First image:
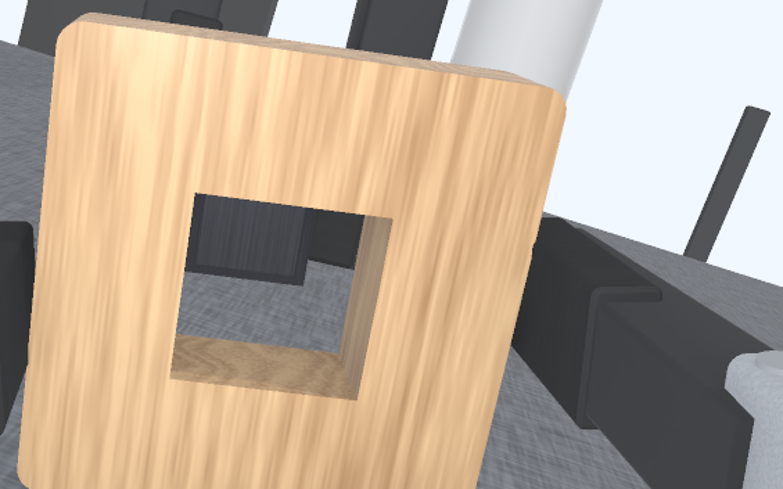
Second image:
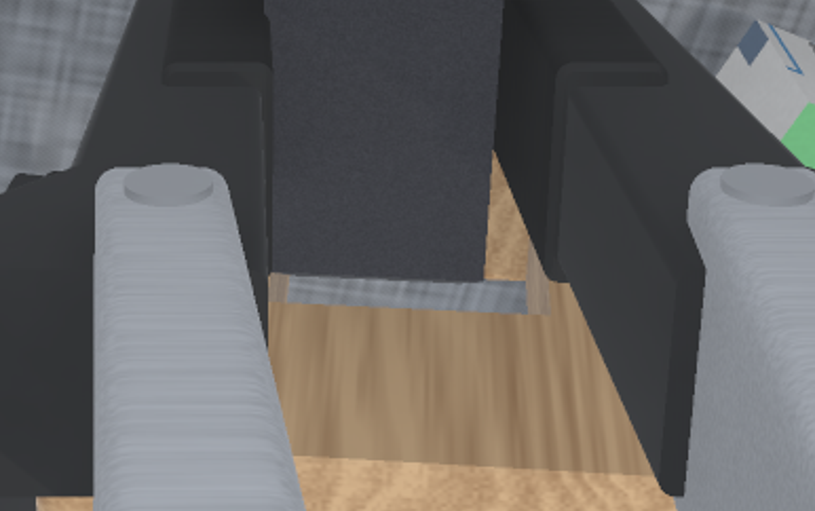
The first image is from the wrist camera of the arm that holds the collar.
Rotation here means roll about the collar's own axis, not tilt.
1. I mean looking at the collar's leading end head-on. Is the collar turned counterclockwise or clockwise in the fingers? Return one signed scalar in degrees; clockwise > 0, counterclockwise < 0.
-8
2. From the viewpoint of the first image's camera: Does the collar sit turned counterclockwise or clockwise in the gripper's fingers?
clockwise
